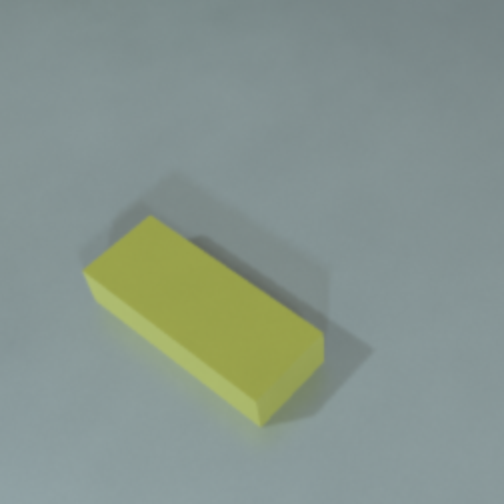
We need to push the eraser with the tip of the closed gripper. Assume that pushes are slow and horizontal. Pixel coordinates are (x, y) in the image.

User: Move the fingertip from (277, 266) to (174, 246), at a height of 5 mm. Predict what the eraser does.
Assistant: It slides, and turns counterclockwise by about 5° (seen from above).
